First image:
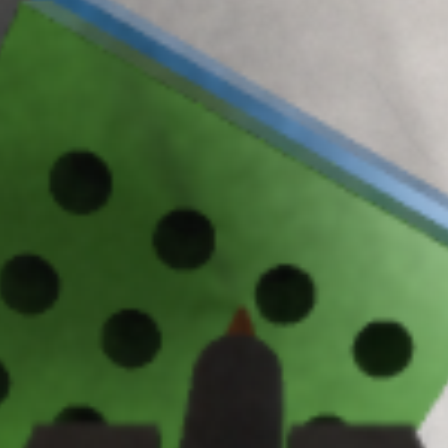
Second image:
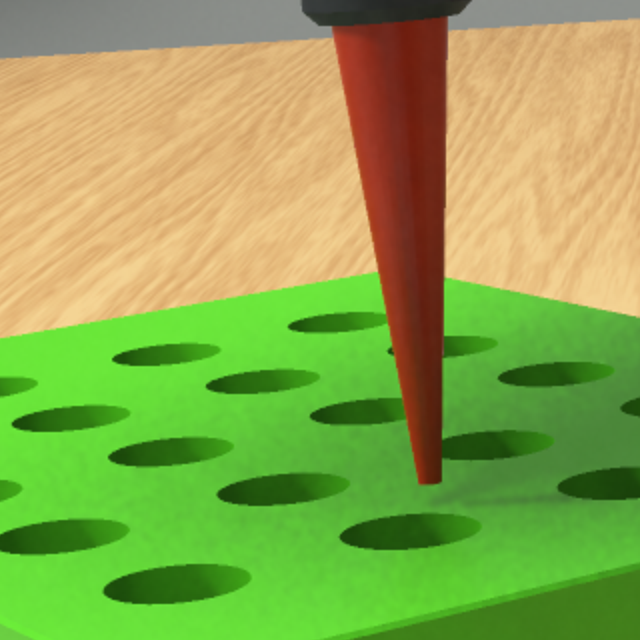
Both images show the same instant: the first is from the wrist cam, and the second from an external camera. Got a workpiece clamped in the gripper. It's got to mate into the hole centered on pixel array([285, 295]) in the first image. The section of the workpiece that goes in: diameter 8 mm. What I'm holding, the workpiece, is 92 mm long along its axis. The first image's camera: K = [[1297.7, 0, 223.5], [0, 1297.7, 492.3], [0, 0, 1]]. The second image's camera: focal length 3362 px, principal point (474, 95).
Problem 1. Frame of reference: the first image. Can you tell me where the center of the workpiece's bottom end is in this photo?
(242, 311)

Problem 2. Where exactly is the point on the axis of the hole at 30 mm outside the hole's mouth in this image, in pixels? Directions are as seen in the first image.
(295, 345)

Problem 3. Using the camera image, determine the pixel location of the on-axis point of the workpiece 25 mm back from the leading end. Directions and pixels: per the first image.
(239, 359)

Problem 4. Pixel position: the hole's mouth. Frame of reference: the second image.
(410, 531)

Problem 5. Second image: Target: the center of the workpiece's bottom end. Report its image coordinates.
(430, 482)

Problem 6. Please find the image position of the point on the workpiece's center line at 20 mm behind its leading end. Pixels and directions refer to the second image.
(404, 193)

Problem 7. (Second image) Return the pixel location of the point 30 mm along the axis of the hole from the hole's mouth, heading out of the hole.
(376, 84)

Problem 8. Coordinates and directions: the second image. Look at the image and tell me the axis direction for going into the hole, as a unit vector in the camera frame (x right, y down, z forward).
[0.07, 0.99, 0.12]

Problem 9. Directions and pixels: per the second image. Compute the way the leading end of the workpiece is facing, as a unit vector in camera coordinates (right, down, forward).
[0.09, 0.99, 0.07]

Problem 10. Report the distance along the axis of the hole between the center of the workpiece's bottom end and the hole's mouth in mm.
1.6 mm

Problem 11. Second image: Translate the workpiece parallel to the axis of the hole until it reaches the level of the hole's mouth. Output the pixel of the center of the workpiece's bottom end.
(431, 505)

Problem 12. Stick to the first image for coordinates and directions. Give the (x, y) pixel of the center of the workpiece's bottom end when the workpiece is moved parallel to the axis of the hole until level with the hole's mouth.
(242, 308)

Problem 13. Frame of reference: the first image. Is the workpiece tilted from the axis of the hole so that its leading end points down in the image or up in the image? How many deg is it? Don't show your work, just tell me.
1.9 deg up

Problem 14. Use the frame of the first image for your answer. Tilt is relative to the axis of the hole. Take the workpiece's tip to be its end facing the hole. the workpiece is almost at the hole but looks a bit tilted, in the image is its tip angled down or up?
its tip is angled up.

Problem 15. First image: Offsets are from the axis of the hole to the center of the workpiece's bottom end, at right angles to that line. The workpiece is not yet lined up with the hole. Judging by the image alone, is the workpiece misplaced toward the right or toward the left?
Toward the left

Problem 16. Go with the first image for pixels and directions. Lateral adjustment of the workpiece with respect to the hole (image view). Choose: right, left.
Right

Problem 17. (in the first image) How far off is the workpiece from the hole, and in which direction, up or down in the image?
2.0 mm down

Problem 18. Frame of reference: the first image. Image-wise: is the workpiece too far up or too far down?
Too far down
